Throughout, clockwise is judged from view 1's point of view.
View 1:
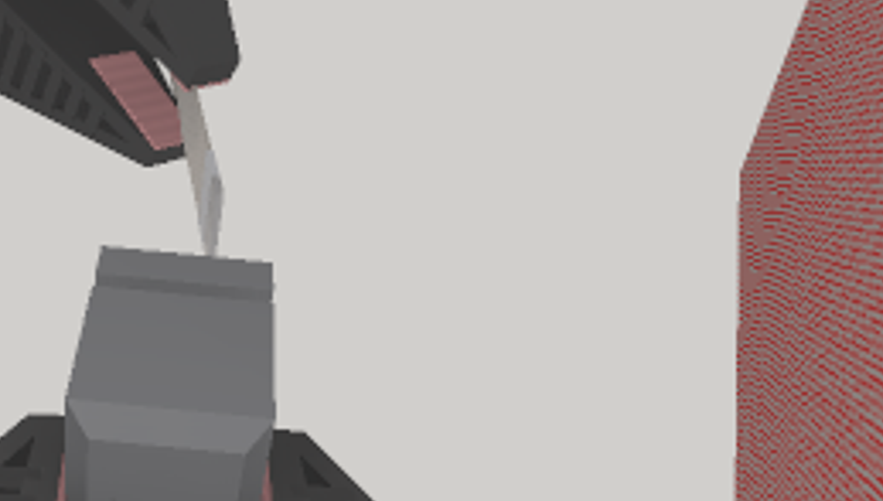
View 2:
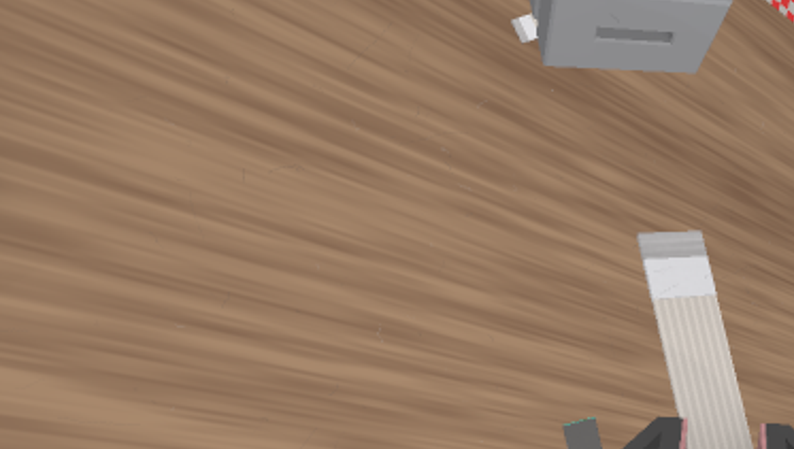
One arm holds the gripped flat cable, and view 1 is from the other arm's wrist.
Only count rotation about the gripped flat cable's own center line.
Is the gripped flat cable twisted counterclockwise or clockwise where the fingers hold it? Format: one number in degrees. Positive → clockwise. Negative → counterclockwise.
-17
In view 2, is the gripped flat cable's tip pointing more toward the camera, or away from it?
away
